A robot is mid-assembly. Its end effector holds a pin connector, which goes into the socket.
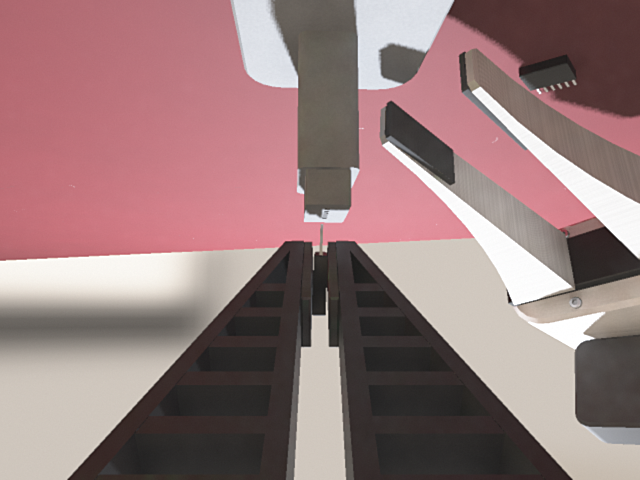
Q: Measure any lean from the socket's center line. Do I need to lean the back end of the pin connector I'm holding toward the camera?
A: Yes.
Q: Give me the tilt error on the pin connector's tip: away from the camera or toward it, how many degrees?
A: Toward the camera, 11°
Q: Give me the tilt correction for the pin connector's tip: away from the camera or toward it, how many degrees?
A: Away from the camera, 11°
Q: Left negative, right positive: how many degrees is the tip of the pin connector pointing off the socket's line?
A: 2°
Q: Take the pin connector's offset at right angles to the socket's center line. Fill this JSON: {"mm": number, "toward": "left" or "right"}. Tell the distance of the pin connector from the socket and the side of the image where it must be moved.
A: {"mm": 1.1, "toward": "right"}
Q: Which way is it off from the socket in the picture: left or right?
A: Left
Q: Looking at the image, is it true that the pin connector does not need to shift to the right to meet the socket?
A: No
